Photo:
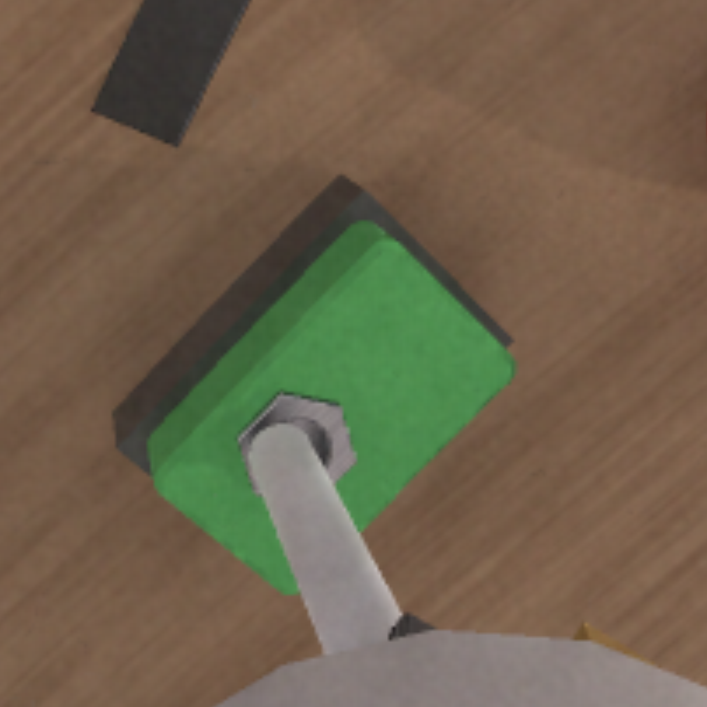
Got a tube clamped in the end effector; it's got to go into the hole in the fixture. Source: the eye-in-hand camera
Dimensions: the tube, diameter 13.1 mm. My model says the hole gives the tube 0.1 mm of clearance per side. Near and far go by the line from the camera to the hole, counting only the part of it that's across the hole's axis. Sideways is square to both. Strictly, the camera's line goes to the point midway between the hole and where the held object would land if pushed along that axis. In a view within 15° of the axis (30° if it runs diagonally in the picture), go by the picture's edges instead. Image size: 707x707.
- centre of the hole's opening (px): (298, 451)
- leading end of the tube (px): (280, 454)
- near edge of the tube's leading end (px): (267, 427)
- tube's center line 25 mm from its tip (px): (300, 497)
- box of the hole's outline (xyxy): [267, 421, 329, 481]
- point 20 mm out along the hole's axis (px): (314, 484)
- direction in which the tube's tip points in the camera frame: [-0.26, -0.46, 0.85]
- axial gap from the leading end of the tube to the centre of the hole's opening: 4.6 mm
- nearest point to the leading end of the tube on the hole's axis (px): (301, 458)
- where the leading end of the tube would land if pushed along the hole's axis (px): (277, 447)

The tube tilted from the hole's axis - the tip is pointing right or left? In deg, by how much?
0 degrees

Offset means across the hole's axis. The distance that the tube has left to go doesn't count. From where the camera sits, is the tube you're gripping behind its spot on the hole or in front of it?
In front

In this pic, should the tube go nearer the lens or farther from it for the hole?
Farther
